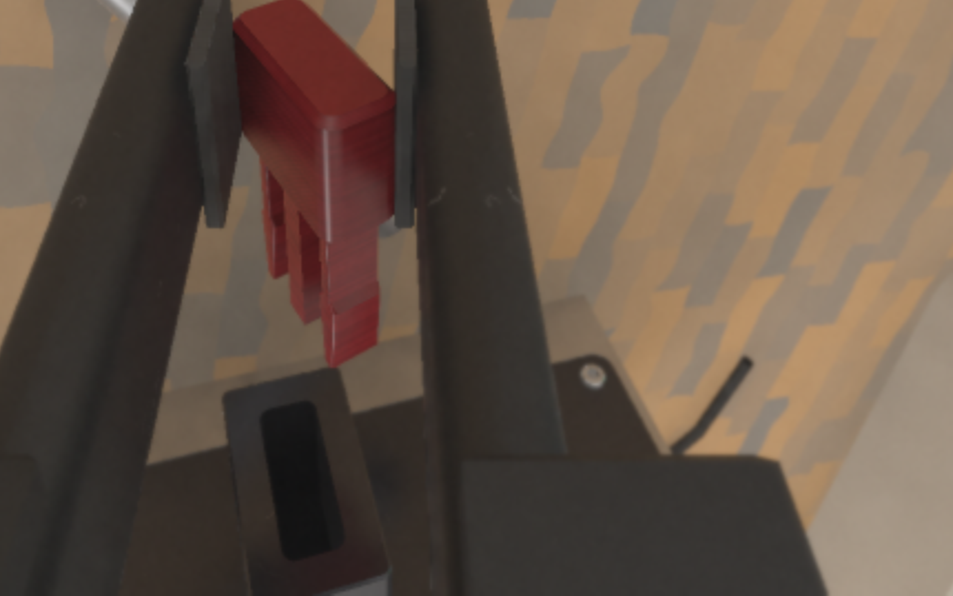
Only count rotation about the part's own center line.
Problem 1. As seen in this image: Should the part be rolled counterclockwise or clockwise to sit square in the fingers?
clockwise
